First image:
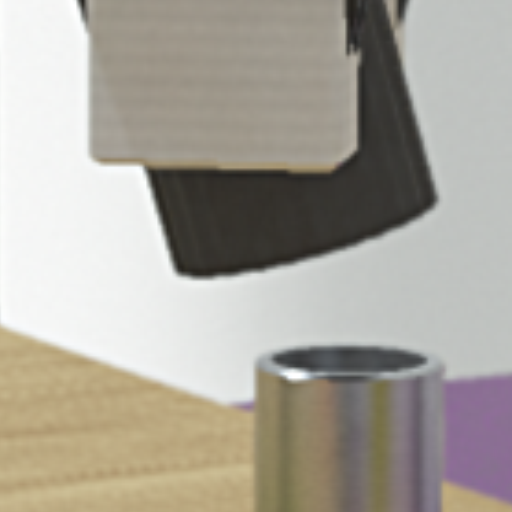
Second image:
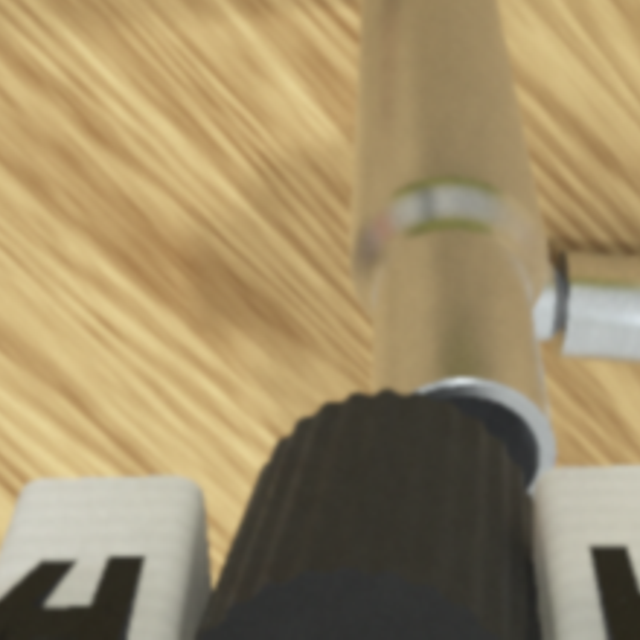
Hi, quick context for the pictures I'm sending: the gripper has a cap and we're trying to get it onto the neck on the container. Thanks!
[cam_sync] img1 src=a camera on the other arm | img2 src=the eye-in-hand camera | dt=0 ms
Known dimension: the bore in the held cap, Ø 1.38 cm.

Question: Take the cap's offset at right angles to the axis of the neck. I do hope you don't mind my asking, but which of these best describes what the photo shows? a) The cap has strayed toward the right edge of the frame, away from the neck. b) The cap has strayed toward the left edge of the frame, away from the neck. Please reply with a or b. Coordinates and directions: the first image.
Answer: b

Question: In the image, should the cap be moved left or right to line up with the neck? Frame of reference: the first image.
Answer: Right

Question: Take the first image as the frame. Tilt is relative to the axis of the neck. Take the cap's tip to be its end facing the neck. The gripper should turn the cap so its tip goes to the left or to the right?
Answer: So the tip goes to the left.

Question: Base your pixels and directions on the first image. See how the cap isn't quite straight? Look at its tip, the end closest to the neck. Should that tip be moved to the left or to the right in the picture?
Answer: Left

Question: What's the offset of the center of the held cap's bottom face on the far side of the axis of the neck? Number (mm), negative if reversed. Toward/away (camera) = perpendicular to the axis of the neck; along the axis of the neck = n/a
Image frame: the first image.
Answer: -4.7

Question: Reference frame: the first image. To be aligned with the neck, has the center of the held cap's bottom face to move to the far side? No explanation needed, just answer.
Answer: yes

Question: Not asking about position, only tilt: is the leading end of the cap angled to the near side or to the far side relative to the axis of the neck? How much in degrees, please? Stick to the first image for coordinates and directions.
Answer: 3° to the far side

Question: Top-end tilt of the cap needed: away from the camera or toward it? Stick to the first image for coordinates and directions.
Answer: The top end needs tilting 3° away from the camera.
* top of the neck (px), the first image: (349, 359)
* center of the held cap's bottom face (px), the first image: (306, 235)
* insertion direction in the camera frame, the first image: [-0.02, 0.99, 0.15]
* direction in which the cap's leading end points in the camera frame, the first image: [0.26, 0.95, 0.20]
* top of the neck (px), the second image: (463, 459)
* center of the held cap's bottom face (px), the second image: (392, 529)
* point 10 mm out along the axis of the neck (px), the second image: (471, 565)
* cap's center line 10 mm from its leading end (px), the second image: (377, 615)
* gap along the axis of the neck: 9.4 mm
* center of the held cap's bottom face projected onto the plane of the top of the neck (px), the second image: (391, 432)
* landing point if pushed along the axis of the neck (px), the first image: (305, 371)
